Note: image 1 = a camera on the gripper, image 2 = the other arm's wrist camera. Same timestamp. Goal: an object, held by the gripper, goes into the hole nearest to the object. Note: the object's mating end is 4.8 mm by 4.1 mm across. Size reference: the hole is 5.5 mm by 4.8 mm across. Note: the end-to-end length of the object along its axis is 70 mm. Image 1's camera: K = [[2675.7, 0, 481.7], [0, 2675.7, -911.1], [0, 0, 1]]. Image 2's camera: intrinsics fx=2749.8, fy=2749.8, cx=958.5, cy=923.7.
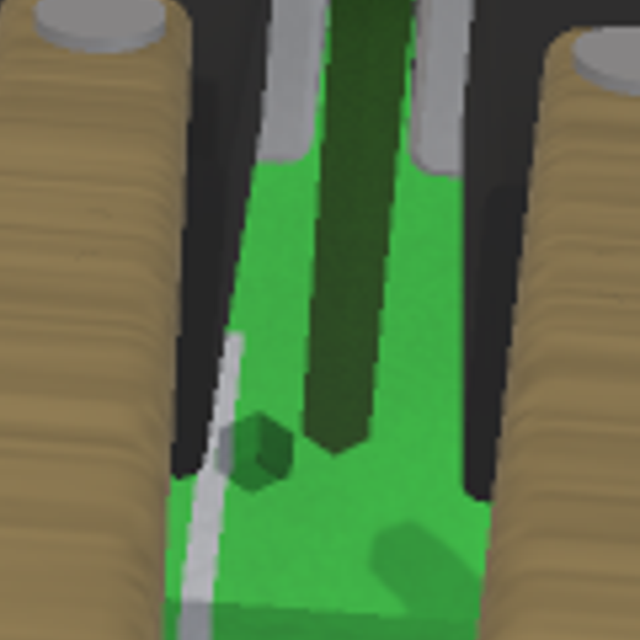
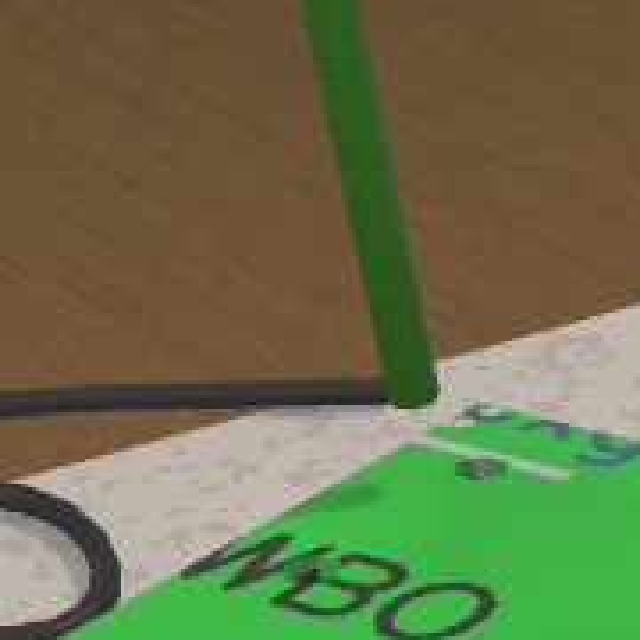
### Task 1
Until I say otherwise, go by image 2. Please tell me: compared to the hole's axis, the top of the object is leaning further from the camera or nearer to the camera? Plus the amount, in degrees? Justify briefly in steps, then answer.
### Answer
If it were straight, the object would be seen about 67° from end-on
It's seen about 72° from end-on
Its top leans 72 - 67 = 5° further from the camera, so its tip points nearer to the camera
Answer: 5° further
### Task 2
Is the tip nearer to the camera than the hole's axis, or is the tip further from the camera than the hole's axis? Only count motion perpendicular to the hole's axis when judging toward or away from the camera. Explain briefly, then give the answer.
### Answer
Image 2: tip at [415, 401], hole at [481, 468]
Image 1: tip at [336, 419], hole at [255, 451]
Let g be the gap along the axis, d the offset away from image 2's camera, and s the offset to the right in image 2
s ≈ -5.1 mm
In image 2 it looks 6.3 mm out along the axis: 0.91 g + 0.41 d = 6.3
In image 1 it looks 4.8 mm across the axis (right is positive): -0.79 d - 0.62 s = 4.8
Solving: g = 7.9 mm, d = -2.1 mm
Answer: nearer
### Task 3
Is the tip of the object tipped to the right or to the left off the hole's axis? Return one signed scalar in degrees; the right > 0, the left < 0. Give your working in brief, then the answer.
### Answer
Tip at [415, 401]
30 mm back along its center line: [341, 58]
If it were straight, that would be at [374, 62]
The difference has a component of 32.9 px to the left
At about 12.26 px/mm, that's 32.9 / 12.26 = 2.7 mm
Its top leans asin(2.7 / 30) = 5° that way, so its tip points to the right
Answer: +5
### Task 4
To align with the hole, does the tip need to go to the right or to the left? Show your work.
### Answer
Tip at [415, 401], hole at [481, 468]
Gap along the axis ≈ 7.8 mm
Pushed straight in, it lands at [425, 483]
Its miss has a component of 57.0 px to the left
Scale that way ≈ 11.16 px/mm
Offset = 57.0 / 11.16 = 5.1 mm
Answer: right
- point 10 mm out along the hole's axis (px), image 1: [261, 353]
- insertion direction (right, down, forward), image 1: [-0.08, 0.86, 0.51]
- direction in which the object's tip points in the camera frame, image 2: [0.11, 0.86, 0.50]
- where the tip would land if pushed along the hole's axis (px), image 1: [330, 495]
